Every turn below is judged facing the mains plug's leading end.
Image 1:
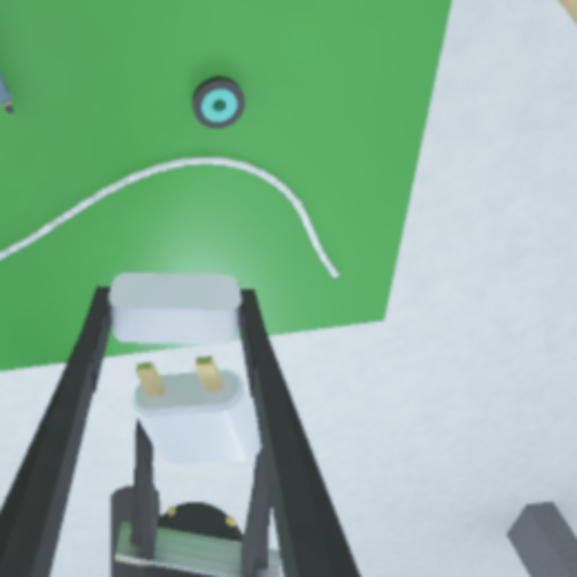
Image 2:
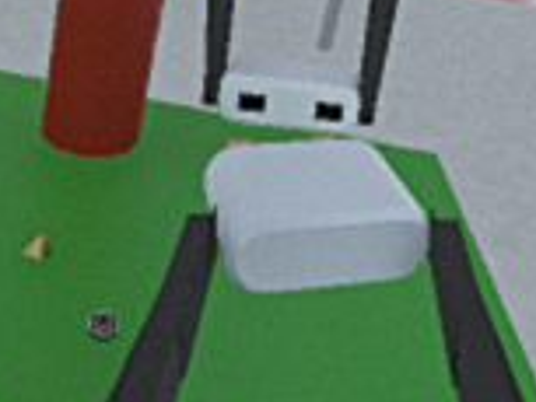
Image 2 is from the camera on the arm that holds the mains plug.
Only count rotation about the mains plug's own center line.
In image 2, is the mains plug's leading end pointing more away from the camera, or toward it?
Away

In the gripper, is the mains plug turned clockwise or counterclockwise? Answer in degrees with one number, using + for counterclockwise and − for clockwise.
3
